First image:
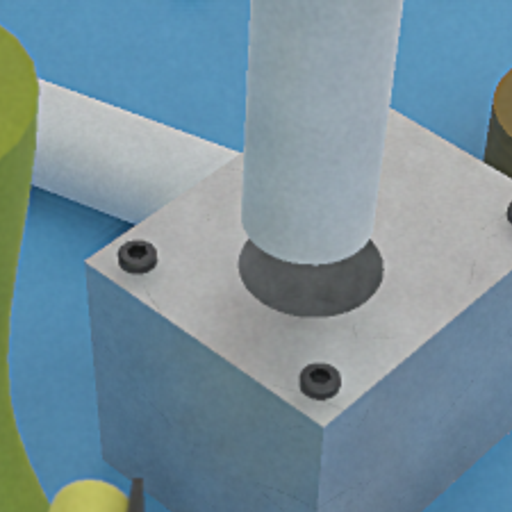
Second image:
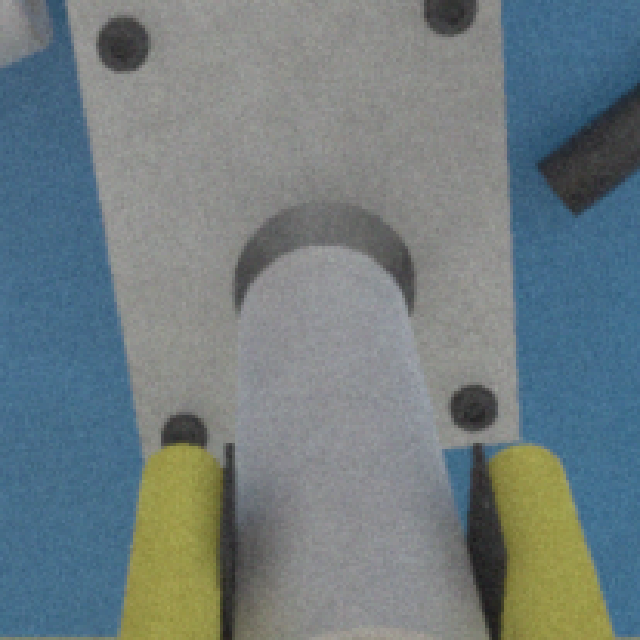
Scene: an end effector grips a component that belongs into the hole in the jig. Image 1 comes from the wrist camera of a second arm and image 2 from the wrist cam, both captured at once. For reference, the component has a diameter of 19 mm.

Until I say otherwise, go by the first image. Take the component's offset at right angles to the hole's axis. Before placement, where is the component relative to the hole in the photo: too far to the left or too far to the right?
It's too far to the left.
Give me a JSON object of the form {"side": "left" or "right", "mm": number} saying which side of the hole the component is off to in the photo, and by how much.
{"side": "left", "mm": 0.9}
